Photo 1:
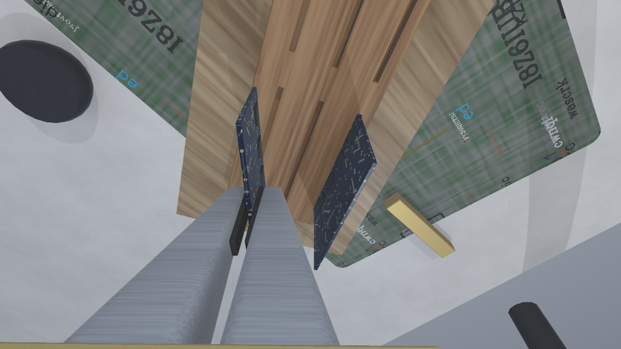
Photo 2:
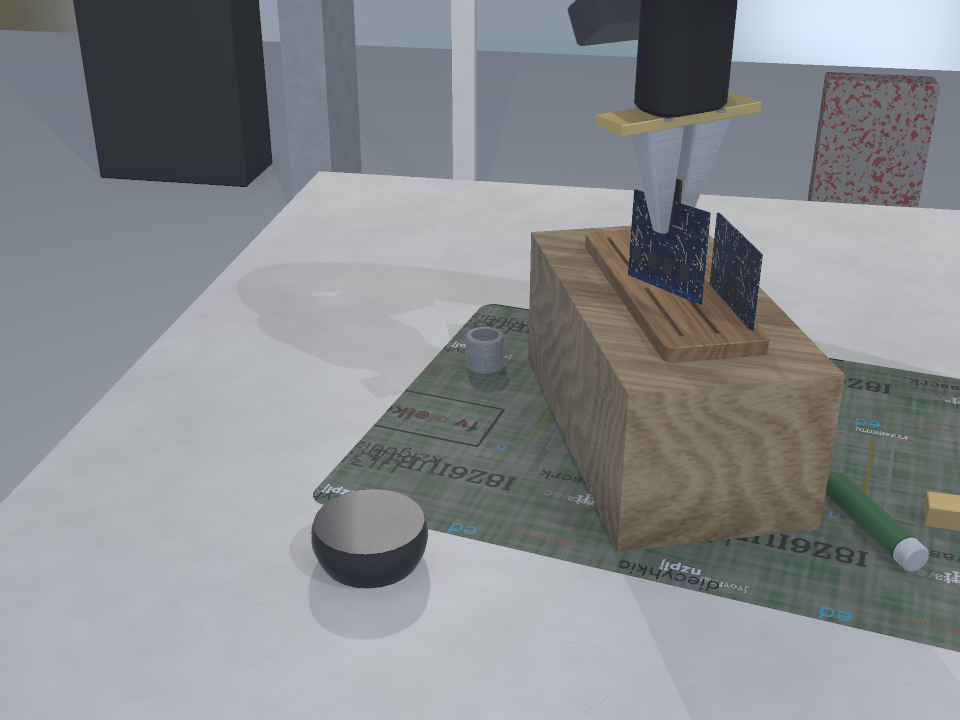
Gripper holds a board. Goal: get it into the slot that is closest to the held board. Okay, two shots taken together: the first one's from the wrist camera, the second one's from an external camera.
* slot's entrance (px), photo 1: (263, 145)
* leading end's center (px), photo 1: (260, 154)
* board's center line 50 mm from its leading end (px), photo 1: (250, 215)
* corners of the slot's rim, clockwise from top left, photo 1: (278, 86), (283, 88), (252, 192), (247, 191)
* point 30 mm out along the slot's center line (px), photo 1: (253, 178)
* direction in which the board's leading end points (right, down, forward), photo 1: [-0.08, -0.47, 0.88]
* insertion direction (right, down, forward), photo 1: [0.01, -0.56, 0.83]
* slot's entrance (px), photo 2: (663, 310)
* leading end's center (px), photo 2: (663, 289)
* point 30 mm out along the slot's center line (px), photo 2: (667, 261)
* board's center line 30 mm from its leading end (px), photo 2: (667, 236)
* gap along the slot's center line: 12.4 mm
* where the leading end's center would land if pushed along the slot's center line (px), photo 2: (661, 309)
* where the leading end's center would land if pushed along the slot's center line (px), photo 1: (264, 142)
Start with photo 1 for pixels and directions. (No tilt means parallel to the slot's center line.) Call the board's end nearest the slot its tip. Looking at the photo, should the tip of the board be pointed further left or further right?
It should be pointed further right.
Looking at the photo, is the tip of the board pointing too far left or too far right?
It's pointing too far left.
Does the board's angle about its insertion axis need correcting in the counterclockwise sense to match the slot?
No.
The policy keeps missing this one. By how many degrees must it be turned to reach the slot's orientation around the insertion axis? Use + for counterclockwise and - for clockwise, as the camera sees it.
-19.5°
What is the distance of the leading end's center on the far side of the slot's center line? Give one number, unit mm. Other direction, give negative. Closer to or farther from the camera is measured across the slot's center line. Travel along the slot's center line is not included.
-1.9
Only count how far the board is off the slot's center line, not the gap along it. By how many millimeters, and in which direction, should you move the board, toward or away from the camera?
1.9 mm away from the camera
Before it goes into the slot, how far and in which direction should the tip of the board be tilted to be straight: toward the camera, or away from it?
7.2° toward the camera
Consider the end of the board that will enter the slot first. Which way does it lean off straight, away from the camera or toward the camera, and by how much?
Away from the camera, 7.2°
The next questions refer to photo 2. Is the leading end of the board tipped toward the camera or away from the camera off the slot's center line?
toward
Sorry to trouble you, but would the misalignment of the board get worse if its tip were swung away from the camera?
No
